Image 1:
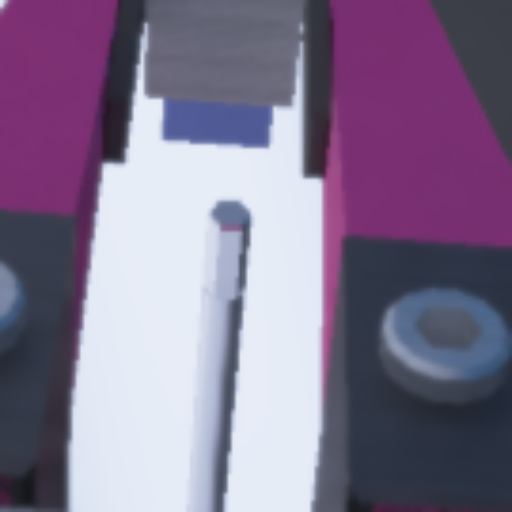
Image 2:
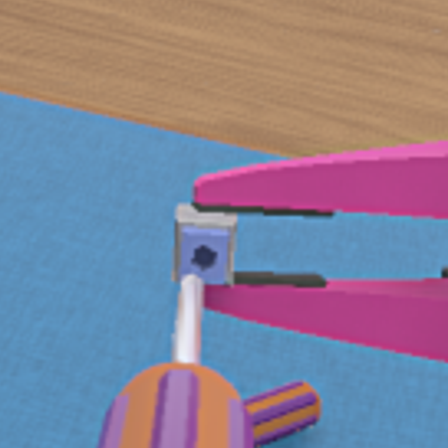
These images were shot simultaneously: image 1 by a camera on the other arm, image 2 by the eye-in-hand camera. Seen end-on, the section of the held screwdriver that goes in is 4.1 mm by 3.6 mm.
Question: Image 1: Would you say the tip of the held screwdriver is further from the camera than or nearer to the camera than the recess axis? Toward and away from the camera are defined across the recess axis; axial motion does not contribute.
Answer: further
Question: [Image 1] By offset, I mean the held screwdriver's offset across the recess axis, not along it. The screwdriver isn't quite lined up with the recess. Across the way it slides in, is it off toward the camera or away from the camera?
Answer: away
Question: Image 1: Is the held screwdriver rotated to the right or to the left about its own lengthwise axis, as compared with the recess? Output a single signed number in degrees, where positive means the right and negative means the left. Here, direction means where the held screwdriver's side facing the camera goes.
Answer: +5
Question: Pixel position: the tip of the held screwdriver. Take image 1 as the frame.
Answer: [229, 213]
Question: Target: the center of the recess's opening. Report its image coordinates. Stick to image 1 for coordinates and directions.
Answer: [217, 108]
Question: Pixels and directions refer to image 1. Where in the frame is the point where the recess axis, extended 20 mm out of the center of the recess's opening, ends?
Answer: [207, 261]
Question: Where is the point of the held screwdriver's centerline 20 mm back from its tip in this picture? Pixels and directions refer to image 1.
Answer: [218, 348]
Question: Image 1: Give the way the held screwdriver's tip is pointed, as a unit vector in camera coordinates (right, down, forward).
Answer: [0.04, -0.76, -0.64]
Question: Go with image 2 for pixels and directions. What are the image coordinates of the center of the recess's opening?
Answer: [203, 258]
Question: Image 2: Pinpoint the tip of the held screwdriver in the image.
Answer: [191, 284]
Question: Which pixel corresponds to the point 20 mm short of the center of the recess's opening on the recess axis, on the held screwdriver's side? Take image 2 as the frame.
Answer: [203, 280]
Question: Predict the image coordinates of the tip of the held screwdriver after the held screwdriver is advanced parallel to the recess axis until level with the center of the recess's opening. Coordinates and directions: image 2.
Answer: [192, 267]
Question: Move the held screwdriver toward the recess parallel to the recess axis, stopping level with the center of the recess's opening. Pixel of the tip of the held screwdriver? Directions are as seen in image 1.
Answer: [239, 94]
